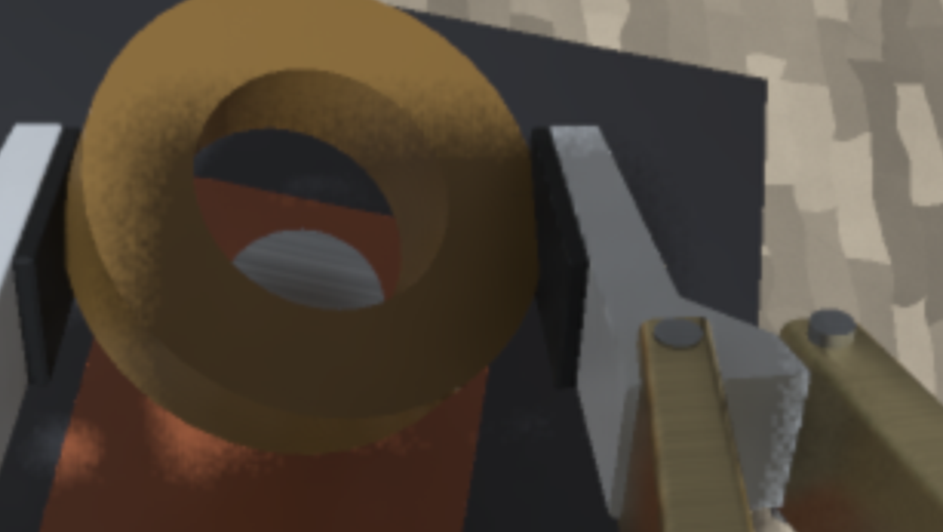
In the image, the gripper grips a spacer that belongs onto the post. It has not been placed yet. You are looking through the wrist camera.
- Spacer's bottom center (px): (285, 237)
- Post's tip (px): (301, 305)
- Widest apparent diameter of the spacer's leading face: 448 px
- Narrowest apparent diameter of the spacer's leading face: 390 px
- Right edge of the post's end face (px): (383, 316)
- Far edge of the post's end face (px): (311, 230)
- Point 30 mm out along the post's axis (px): (313, 225)
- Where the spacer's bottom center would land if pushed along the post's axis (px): (273, 342)
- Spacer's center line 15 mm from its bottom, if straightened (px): (291, 185)
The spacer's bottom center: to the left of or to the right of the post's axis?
Left
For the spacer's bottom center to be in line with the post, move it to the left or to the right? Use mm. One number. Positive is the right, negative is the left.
3.3
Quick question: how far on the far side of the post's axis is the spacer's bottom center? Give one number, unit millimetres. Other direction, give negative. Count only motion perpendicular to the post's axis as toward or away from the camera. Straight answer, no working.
-6.5
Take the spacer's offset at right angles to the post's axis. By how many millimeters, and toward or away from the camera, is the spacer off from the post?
6.5 mm toward the camera.
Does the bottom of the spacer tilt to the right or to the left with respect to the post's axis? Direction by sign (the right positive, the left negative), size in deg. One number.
-13
